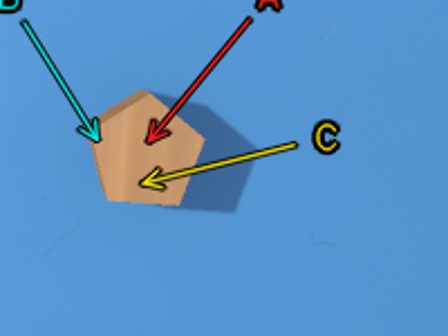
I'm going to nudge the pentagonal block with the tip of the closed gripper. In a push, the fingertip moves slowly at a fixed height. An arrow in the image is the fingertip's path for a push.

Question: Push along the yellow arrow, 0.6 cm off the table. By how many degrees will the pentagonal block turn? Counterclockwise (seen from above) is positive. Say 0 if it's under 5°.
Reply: -24
